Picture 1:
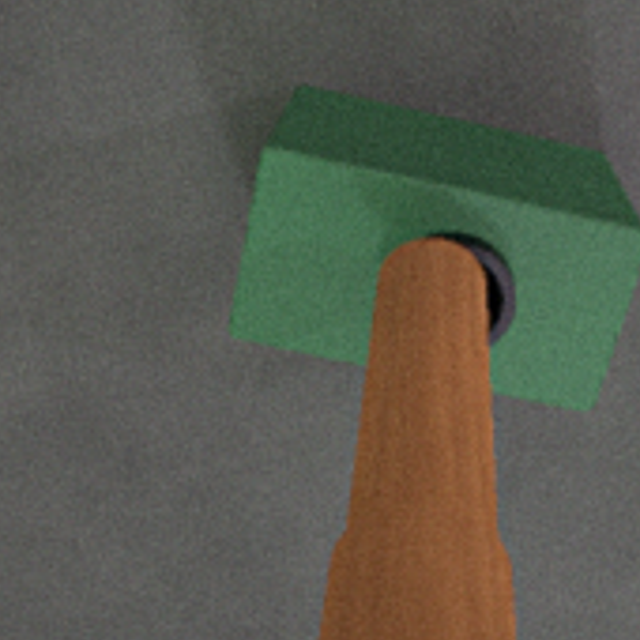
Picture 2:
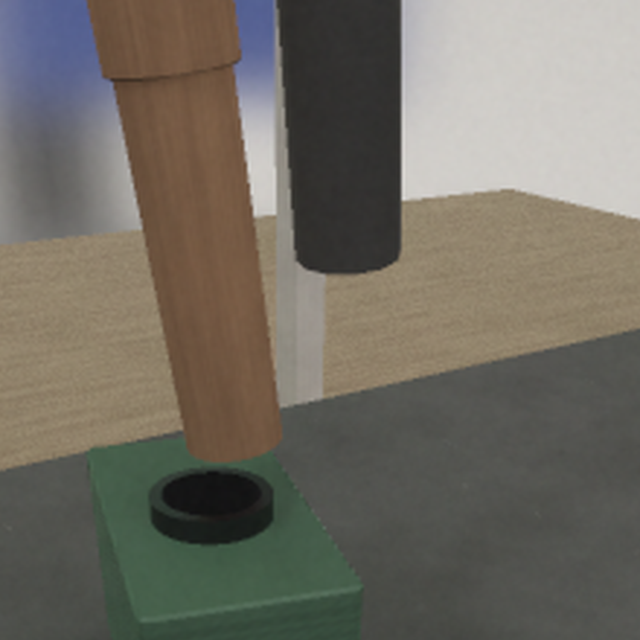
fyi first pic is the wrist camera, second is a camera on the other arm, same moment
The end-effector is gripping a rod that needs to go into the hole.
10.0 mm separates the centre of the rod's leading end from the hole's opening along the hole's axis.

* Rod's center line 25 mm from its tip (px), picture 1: [428, 355]
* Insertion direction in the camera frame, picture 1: [0.02, -0.33, 0.95]
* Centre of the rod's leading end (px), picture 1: [431, 285]

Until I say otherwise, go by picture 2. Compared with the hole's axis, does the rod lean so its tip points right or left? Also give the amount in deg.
Right, 7.1°

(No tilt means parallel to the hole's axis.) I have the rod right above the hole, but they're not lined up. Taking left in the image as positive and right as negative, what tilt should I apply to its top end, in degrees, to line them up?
-7.1°
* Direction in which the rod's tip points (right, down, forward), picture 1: [0.04, -0.44, 0.90]
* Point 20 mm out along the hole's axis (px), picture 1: [453, 344]

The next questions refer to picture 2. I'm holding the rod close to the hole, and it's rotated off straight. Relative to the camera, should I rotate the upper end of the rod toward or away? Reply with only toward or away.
away

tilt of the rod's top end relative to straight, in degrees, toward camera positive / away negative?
+2.1°
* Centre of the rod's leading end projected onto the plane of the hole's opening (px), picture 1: [431, 265]
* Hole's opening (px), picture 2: [211, 492]
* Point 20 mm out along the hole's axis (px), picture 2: [207, 412]
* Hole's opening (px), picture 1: [451, 301]
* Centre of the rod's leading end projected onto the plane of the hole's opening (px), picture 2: [235, 477]

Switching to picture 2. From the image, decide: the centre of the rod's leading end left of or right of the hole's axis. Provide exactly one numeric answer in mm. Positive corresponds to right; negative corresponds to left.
6.1

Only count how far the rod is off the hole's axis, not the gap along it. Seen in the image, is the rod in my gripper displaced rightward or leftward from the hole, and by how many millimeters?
Rightward, 6.1 mm

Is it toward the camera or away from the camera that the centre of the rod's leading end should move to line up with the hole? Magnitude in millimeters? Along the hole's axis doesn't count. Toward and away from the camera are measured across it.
Toward, 8.1 mm

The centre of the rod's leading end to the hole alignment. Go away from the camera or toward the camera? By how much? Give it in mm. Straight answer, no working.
Toward, 8.1 mm
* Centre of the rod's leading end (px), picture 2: [234, 439]
